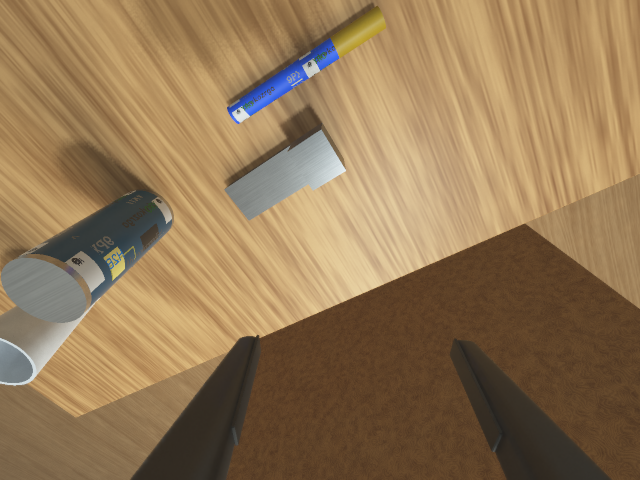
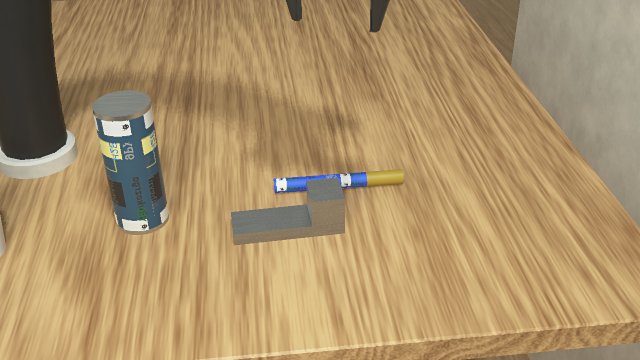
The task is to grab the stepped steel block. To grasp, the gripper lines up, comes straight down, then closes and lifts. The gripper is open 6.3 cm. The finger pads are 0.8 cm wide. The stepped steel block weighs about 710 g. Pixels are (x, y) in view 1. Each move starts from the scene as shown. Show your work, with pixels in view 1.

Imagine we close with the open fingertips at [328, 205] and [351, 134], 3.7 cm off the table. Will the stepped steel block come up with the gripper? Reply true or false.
Way in: clear.
The fingers overlap it by 0.5 cm from their tips.
They meet a corner or a slope.
That's too steep for friction to hold.
Answer: false

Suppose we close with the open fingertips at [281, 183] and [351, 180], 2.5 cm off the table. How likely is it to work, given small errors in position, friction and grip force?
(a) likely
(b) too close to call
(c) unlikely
Way in: clear.
The fingers overlap it by 1.7 cm from their tips.
They meet a corner or a slope.
That's too steep for friction to hold.
Answer: c
